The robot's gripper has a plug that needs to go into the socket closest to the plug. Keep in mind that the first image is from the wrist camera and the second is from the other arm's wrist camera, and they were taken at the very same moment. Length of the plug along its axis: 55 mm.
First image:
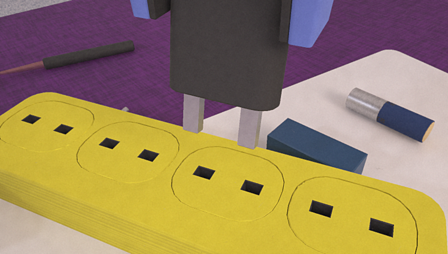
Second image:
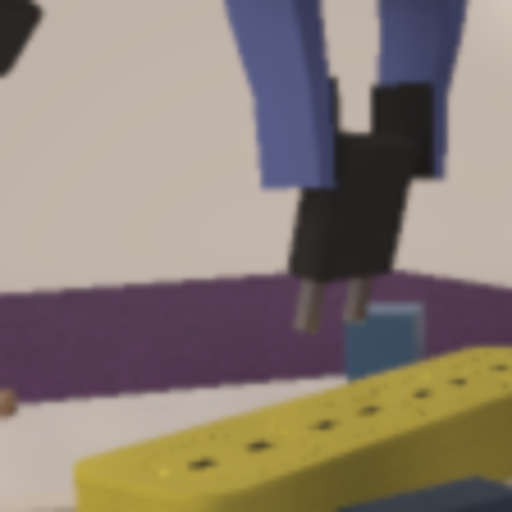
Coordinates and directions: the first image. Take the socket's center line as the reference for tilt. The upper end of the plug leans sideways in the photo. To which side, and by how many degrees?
Right, 6°

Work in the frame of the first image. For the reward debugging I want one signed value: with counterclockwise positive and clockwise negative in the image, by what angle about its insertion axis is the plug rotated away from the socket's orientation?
-2°

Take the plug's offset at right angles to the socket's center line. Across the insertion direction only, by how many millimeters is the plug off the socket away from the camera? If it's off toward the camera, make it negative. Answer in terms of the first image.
-5 mm

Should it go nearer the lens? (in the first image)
No

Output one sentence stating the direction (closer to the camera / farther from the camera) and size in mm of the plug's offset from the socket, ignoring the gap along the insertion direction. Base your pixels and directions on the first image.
The plug is 5 mm closer to the camera.

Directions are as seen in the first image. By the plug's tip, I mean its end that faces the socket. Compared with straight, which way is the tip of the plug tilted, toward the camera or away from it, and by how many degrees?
Toward the camera, 14°

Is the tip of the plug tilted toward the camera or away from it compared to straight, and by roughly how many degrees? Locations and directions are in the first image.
Toward the camera, 14°

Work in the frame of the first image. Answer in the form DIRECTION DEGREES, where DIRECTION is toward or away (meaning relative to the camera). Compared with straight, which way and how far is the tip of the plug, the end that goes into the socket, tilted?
toward 14

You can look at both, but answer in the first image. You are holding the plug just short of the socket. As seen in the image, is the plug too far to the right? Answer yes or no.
No

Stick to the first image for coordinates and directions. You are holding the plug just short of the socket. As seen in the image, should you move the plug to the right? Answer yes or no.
Yes
